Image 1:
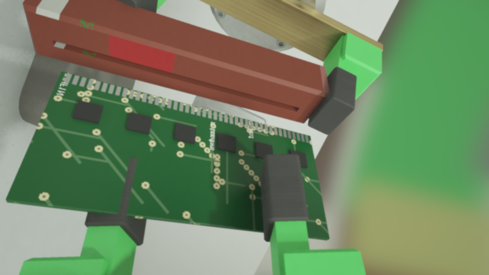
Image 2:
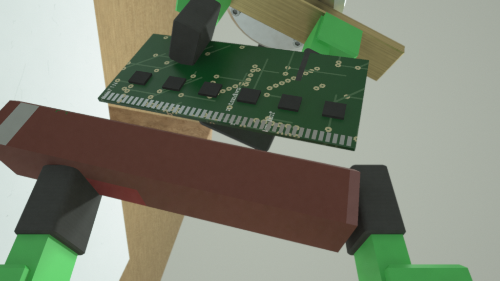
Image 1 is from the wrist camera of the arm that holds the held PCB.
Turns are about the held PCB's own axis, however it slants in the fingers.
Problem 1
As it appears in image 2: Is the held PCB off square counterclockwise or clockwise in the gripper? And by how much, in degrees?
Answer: 24° counterclockwise
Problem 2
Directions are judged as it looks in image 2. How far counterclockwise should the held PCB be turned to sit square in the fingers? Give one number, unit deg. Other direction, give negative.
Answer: -24
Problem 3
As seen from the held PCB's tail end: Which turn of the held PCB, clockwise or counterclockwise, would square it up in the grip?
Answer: Counterclockwise
